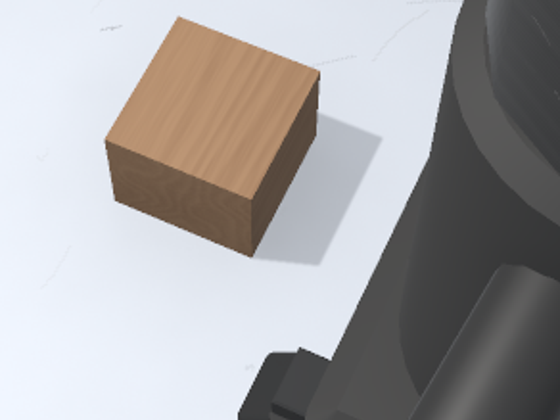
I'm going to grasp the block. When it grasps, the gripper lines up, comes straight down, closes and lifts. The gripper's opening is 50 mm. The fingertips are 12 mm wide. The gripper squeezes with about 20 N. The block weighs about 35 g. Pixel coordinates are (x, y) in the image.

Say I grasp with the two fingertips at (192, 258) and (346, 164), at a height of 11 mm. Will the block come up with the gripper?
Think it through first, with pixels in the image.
Way in: clear.
The fingers overlap it by 22 mm from their tips.
They meet a corner or a slope.
That's too steep for friction to hold.
Answer: No.
